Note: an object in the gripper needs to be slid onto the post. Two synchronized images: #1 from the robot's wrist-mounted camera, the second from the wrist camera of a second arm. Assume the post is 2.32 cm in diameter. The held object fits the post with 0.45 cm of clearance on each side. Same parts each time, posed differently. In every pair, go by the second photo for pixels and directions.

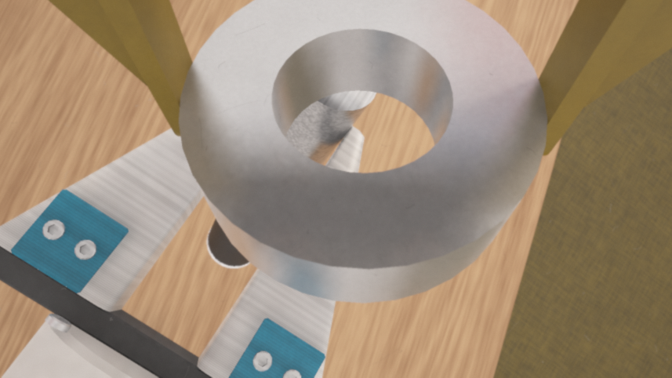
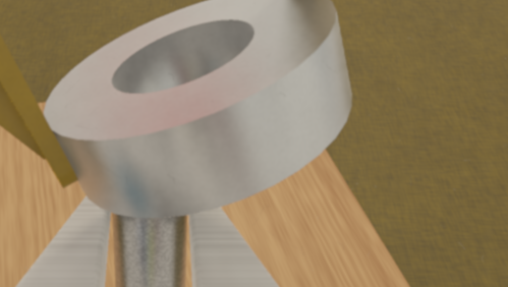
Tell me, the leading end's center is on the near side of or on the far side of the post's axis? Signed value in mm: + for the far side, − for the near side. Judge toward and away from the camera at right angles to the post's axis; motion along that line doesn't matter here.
-26

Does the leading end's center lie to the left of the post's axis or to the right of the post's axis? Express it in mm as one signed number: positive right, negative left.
15

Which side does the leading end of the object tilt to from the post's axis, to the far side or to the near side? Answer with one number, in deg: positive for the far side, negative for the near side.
9

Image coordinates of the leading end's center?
(207,127)

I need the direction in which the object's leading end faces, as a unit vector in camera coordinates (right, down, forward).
[0.35, 0.77, 0.54]

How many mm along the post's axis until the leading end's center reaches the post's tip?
13 mm

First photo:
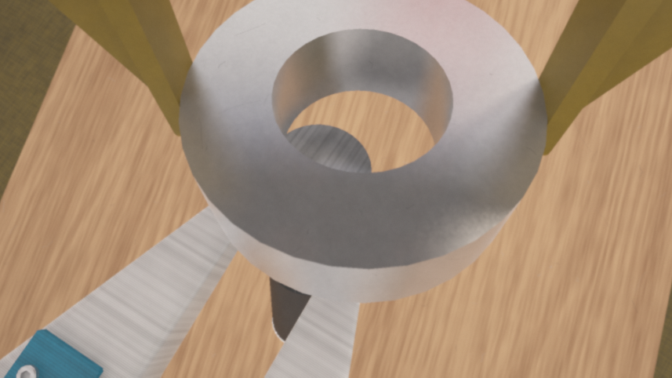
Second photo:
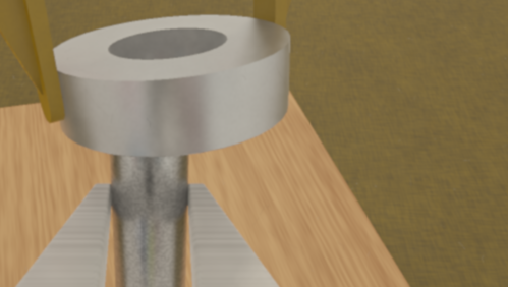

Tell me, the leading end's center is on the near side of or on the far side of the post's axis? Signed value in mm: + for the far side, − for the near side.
4

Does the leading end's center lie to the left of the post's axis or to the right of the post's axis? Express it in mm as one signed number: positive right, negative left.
7

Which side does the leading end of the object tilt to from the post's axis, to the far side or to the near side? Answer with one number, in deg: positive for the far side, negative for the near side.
3

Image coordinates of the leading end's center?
(172,108)

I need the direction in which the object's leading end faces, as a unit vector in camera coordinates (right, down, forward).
[0.09, 0.86, 0.49]

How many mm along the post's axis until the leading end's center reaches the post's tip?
8 mm

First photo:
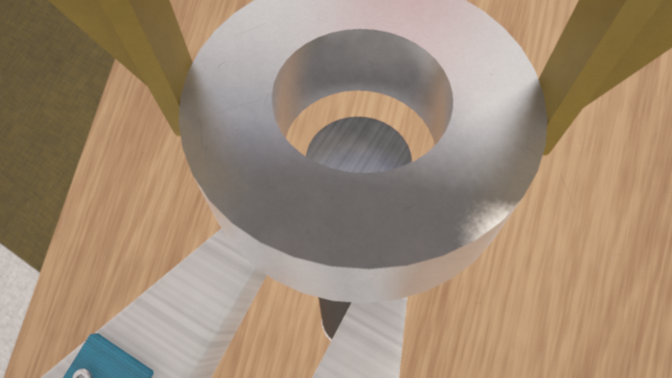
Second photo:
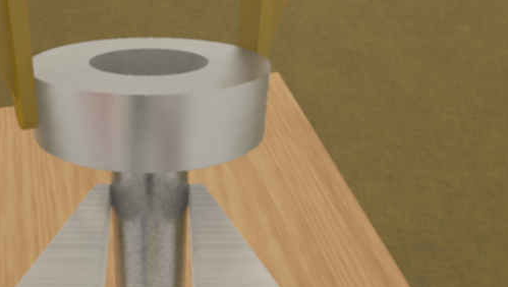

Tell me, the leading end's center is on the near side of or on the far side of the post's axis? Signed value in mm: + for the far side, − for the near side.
0

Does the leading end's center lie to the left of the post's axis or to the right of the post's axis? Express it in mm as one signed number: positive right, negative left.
0

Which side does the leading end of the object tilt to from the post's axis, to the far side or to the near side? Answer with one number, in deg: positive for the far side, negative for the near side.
0

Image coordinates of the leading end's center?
(149,127)

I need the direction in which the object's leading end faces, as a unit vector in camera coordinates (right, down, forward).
[0.00, 0.89, 0.45]

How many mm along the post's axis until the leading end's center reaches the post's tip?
4 mm

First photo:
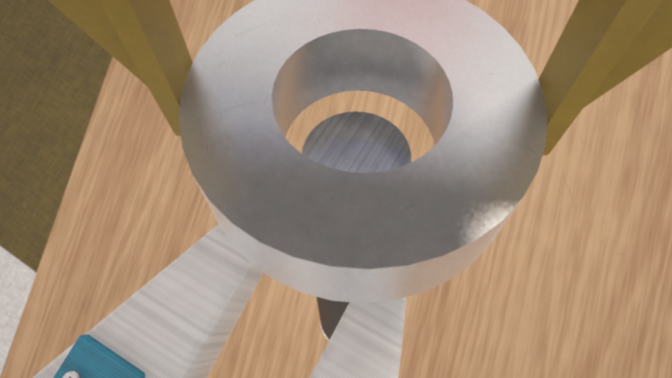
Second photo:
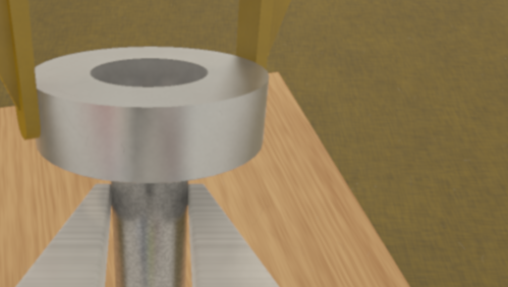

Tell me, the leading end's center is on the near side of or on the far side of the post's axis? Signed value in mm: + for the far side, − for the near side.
1

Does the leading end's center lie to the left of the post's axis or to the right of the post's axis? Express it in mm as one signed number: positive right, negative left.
0

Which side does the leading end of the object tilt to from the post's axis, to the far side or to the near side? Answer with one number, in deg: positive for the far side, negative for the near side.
0

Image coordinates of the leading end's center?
(149,136)

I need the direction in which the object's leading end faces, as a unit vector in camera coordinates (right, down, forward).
[0.00, 0.89, 0.45]

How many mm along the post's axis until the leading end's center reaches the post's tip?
1 mm

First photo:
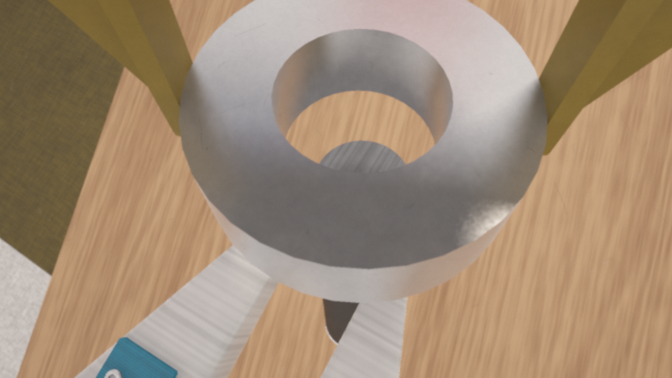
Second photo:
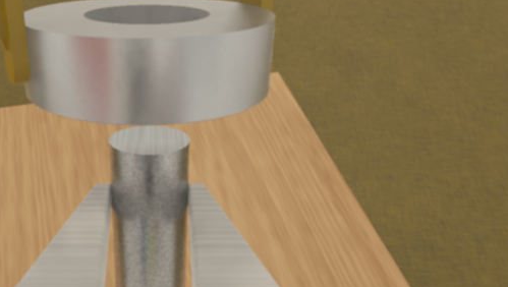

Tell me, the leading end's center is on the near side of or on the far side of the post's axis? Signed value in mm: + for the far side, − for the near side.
-2

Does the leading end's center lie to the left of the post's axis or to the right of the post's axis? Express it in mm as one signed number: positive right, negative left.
0

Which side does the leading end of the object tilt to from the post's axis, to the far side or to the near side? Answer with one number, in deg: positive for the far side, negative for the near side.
0

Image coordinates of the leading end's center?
(147,85)

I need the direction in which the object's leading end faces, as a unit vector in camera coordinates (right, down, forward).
[0.00, 0.89, 0.46]

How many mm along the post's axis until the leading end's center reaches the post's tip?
16 mm
